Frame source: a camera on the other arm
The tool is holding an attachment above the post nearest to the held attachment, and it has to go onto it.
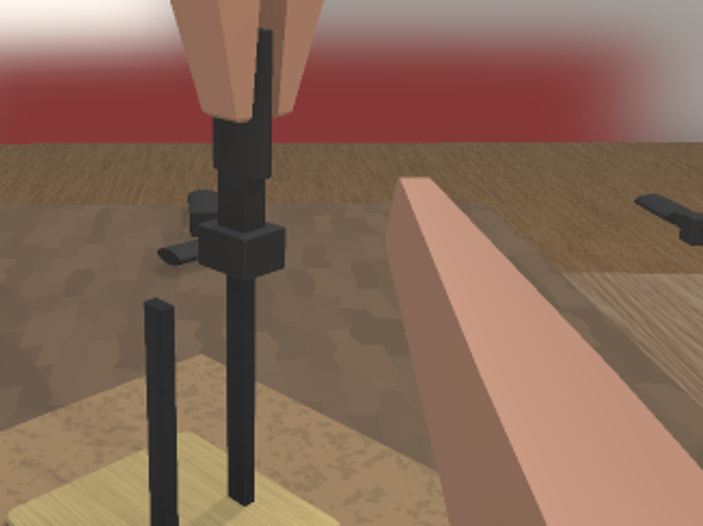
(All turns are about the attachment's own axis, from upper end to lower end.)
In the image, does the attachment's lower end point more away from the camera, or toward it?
away

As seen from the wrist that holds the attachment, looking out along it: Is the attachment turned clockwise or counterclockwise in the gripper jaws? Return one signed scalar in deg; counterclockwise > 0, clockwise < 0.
6.1
